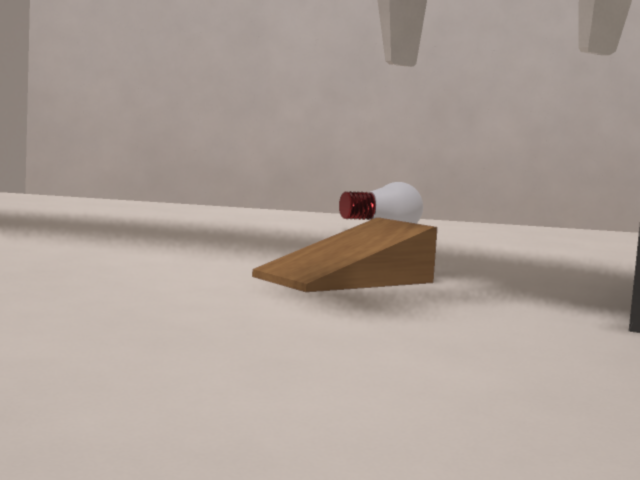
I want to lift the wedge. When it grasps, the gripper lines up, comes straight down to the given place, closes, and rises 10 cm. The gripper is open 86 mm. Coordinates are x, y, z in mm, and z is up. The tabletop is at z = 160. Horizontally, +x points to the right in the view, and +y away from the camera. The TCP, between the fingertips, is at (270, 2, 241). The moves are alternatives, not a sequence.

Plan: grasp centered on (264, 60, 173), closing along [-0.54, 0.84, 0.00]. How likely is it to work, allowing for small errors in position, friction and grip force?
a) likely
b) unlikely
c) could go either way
c

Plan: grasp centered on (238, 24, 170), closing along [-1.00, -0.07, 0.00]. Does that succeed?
No

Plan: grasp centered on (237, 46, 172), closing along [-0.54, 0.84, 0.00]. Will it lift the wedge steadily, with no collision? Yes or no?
Yes

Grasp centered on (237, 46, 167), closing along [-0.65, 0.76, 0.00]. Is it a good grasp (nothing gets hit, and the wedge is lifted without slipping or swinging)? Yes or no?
Yes

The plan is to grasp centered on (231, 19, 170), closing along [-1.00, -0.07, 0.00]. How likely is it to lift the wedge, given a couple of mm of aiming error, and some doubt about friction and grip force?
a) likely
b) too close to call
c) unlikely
c

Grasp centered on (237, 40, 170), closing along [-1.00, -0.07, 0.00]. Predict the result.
It slips out of the fingers as they lift.

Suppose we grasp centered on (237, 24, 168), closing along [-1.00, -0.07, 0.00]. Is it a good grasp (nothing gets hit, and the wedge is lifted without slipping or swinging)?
No

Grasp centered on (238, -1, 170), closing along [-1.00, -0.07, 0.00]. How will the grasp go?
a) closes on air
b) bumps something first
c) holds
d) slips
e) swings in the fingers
a

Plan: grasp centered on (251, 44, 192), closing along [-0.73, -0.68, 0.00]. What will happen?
The fingers miss it, and close on air.

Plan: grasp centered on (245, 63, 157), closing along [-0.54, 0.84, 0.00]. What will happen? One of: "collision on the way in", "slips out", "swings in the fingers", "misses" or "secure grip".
collision on the way in

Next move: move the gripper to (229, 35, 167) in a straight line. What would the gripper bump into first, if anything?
Nothing

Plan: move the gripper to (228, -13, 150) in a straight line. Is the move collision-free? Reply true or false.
false

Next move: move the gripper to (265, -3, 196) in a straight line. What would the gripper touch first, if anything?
Nothing
